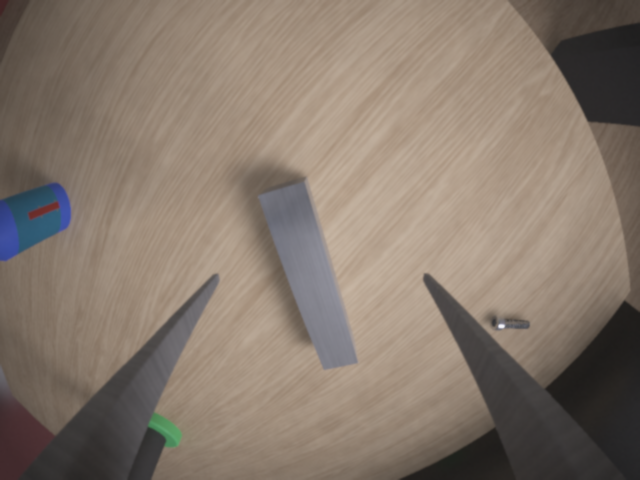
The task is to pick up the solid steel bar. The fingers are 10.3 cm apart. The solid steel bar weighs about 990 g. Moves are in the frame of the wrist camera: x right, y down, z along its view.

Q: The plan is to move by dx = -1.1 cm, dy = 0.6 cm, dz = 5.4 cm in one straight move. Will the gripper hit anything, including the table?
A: No.

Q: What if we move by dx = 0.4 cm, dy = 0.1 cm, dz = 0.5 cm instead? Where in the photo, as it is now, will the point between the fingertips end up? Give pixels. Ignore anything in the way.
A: (330, 278)

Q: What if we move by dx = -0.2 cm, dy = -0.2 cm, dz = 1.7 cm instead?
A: (317, 270)

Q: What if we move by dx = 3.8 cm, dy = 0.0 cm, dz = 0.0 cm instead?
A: (398, 277)

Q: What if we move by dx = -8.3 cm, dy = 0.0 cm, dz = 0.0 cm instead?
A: (167, 274)

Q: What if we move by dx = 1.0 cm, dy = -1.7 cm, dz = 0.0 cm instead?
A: (342, 242)

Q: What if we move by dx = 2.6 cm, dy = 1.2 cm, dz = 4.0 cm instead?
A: (362, 288)

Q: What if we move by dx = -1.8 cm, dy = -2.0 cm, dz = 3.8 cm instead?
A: (291, 237)

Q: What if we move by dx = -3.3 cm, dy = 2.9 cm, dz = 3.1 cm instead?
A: (266, 317)
